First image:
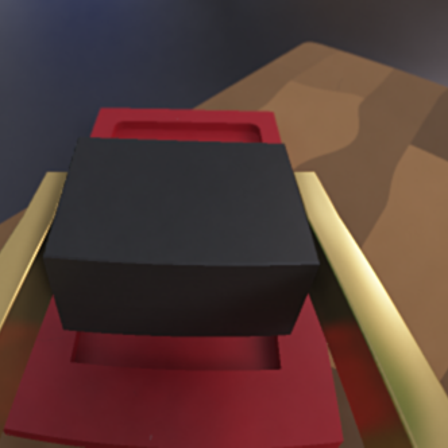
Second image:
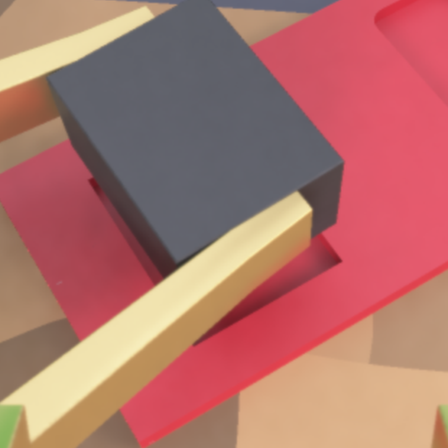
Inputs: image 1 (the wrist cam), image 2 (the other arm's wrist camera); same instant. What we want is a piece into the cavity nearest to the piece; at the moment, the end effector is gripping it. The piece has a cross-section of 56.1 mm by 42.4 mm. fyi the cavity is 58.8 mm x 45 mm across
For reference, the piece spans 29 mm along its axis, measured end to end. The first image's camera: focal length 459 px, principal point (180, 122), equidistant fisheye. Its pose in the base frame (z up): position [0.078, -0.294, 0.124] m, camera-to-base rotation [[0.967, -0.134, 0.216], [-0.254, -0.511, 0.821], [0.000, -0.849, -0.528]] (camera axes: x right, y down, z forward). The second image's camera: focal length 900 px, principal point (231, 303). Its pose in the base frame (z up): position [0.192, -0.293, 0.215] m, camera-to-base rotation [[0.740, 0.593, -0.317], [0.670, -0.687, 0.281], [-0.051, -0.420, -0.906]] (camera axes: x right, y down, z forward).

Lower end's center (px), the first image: (177, 271)
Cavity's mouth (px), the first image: (178, 305)
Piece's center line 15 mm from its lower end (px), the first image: (180, 234)
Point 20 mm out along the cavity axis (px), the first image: (177, 264)
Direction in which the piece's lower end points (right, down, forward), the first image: [-0.04, 0.84, 0.55]
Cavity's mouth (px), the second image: (211, 219)
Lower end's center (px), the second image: (200, 184)
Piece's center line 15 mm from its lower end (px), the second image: (195, 152)
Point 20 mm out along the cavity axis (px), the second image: (205, 178)
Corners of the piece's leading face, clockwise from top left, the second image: (72, 146), (211, 67), (336, 224), (189, 315)
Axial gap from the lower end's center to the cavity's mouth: 18.8 mm
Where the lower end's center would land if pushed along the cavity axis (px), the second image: (206, 222)
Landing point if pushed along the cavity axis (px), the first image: (178, 309)
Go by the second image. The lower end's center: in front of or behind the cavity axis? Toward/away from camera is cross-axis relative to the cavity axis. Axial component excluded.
In front
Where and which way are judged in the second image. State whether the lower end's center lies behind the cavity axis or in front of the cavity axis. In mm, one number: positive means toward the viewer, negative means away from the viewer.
0.7
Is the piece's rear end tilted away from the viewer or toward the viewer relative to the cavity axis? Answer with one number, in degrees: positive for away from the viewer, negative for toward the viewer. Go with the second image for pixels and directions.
-3
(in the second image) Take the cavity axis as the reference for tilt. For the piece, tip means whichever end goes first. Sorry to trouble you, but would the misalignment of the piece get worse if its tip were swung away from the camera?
Yes
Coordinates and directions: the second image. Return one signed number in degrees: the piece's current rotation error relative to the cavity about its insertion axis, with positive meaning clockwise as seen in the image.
-2
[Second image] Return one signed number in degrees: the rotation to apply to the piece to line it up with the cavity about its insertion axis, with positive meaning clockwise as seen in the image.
2
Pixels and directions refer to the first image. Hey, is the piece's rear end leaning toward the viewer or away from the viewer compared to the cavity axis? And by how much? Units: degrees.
1° toward
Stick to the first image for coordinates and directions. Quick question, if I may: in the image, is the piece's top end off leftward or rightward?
It is off 2° rightward.
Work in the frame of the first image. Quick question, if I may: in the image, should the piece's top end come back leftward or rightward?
It should come back 2° leftward.
